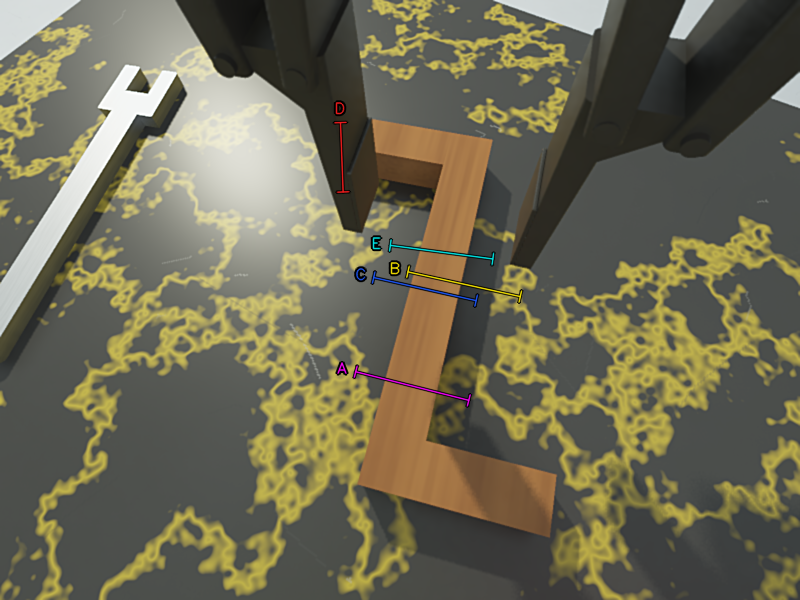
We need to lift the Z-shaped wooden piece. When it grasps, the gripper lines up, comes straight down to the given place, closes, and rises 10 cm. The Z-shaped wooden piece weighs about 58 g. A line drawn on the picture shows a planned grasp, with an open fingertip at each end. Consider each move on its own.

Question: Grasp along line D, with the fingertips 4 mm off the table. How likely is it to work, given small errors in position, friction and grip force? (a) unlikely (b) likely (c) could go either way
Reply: a

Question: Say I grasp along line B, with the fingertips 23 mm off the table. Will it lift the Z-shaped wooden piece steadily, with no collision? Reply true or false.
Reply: false
